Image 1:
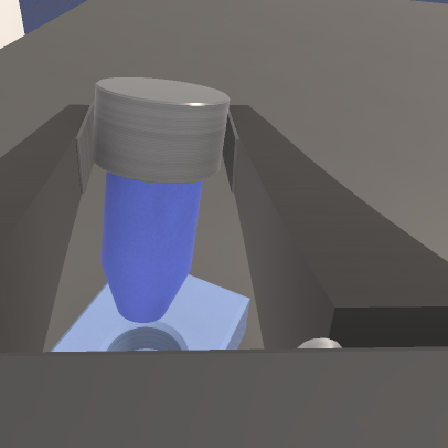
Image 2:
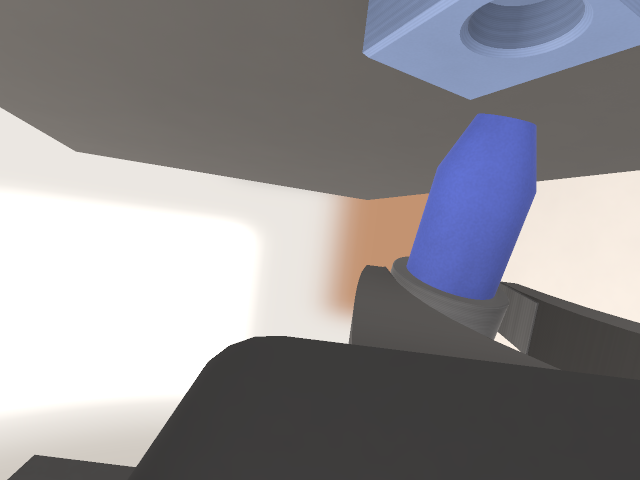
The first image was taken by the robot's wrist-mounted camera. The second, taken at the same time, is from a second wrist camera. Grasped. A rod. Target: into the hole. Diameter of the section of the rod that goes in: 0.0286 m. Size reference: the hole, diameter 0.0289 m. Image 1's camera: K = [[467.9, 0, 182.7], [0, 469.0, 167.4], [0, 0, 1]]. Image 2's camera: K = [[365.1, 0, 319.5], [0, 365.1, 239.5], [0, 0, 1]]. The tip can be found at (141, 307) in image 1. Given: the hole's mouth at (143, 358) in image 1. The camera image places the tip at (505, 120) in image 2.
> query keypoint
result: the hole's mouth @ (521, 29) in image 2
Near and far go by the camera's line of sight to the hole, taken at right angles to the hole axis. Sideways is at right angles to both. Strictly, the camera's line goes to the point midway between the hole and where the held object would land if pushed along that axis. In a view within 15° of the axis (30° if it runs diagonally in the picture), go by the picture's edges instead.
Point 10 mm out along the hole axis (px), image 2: (516, 64)

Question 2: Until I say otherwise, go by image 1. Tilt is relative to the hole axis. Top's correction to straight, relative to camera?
16° toward the camera.

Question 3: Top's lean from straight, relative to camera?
16° away from the camera.
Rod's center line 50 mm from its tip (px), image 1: (156, 163)
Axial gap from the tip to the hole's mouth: 25.2 mm
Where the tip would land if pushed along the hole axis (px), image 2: (517, 33)
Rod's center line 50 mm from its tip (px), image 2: (450, 276)
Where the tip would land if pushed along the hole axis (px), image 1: (144, 352)

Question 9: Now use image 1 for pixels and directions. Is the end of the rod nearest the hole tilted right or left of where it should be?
left

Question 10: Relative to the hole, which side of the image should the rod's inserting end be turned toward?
Right
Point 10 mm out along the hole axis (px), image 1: (142, 340)

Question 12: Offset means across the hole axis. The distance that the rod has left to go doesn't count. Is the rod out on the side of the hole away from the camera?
Yes

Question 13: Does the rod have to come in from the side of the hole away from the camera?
Yes

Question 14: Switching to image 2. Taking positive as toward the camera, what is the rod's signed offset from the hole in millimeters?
-1.7 mm
